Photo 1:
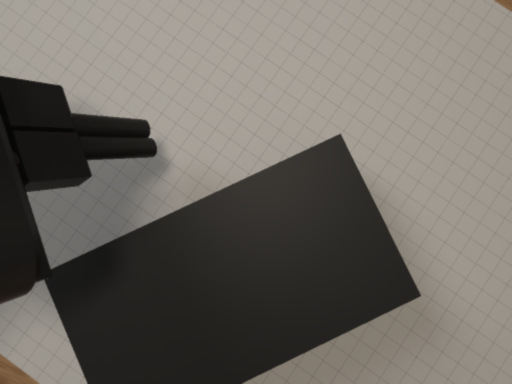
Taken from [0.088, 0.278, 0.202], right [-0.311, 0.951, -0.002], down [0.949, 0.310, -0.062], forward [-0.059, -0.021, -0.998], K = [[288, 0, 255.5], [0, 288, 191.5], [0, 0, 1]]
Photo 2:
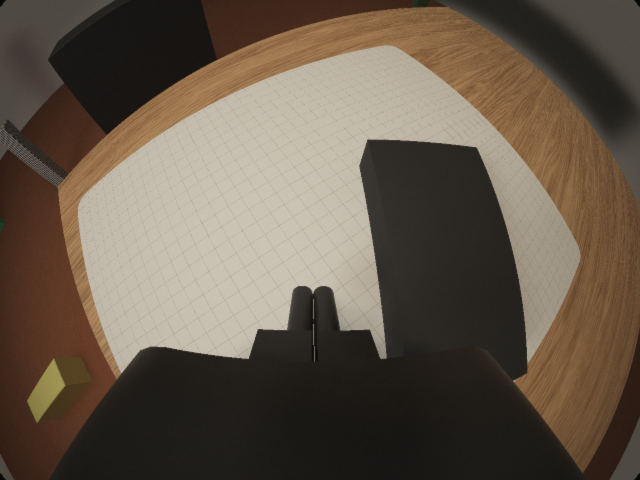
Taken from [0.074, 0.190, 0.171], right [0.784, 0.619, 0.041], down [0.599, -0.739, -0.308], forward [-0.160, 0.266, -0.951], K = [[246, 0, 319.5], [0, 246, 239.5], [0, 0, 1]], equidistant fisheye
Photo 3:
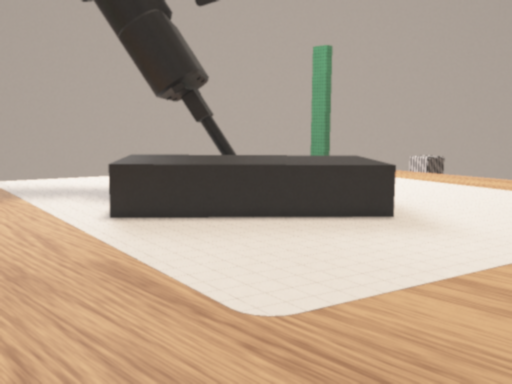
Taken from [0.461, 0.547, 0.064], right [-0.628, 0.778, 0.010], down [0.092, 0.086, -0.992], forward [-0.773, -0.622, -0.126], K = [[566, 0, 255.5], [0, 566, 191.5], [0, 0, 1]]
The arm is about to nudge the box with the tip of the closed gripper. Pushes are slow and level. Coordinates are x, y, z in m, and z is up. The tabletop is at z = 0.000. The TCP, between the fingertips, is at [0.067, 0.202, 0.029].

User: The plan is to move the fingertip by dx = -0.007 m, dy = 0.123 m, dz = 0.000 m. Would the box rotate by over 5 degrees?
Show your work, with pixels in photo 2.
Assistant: The push goes from [312, 294] to [406, 156].
In photo 2, it goes mostly up.
The center of mass is at [450, 264]. Projected to the push's height, it's at [458, 261].
The push's line passes left of the center of mass.
Pushing up, left of the center of mass, turns it clockwise.
Answer: Yes

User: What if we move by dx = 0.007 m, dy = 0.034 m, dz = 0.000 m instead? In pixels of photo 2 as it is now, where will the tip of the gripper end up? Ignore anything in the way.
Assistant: [356, 257]
